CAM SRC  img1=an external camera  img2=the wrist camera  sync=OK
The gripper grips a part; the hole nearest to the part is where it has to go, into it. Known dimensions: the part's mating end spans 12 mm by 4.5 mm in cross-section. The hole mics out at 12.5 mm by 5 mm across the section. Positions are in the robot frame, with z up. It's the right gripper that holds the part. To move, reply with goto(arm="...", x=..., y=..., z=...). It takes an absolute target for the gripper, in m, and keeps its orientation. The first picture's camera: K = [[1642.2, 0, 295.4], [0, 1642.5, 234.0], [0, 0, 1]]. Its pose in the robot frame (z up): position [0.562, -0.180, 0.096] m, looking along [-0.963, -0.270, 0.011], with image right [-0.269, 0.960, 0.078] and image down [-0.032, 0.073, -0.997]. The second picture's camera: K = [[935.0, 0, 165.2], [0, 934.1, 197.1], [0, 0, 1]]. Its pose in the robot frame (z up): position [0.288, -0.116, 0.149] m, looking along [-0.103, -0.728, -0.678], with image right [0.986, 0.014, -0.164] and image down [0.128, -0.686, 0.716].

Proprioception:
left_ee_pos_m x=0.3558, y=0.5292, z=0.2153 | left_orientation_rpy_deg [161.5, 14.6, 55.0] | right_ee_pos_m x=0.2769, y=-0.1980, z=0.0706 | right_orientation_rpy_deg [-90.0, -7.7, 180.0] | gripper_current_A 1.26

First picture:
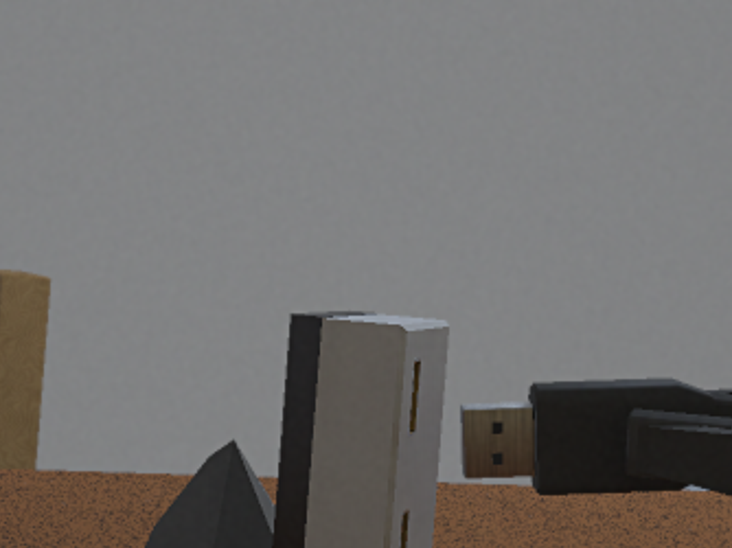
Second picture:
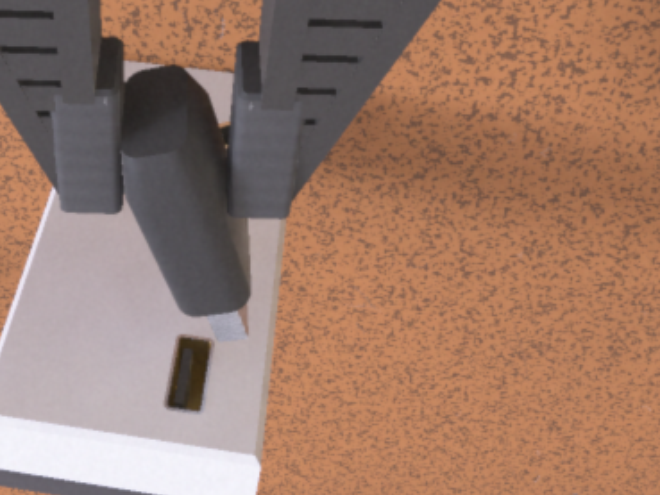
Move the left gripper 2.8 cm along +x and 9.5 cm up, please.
goto(arm="left", x=0.3838, y=0.5292, z=0.3103)
